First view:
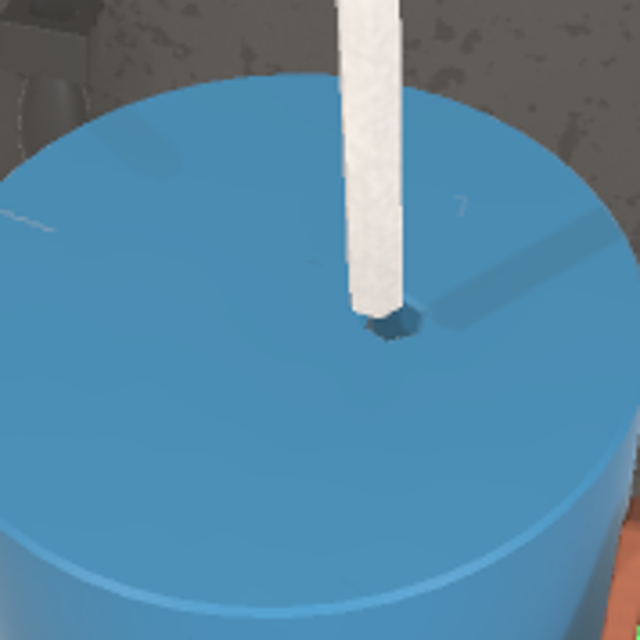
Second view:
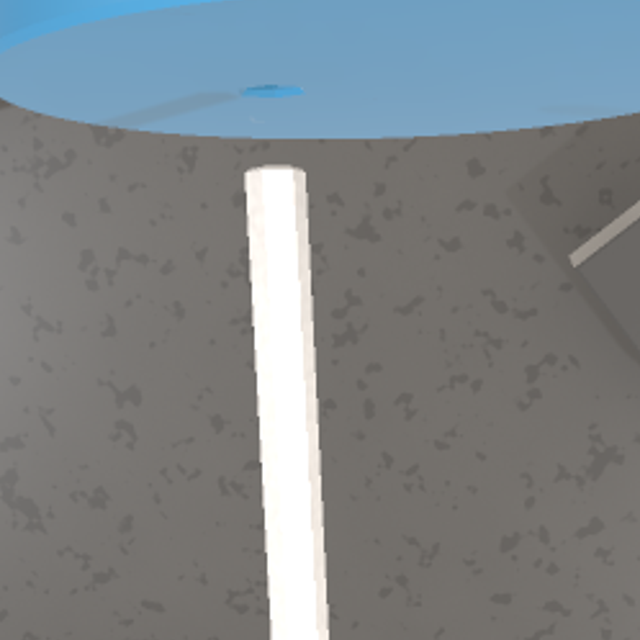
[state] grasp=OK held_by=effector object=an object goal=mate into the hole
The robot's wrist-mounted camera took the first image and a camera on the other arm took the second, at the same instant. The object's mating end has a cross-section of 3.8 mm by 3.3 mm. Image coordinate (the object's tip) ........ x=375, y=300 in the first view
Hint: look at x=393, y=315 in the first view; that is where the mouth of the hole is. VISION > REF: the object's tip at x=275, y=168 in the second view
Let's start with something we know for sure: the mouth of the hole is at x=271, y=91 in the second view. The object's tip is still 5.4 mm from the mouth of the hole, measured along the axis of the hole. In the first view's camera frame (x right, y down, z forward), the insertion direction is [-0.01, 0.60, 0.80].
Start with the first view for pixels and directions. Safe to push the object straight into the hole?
No. Twist the object 20.1 degrees clockwise, as seen from its rear end. Move the object 1.2 mm right and 3.7 mm away from the camera. Then push it straight in.
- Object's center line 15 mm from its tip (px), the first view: x=371, y=121
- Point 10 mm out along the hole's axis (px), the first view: x=392, y=208
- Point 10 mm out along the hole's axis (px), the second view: x=280, y=246
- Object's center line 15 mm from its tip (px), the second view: x=287, y=405
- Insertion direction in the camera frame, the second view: [-0.04, -0.99, -0.16]
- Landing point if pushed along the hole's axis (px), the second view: x=270, y=80
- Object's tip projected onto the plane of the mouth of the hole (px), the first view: x=377, y=355
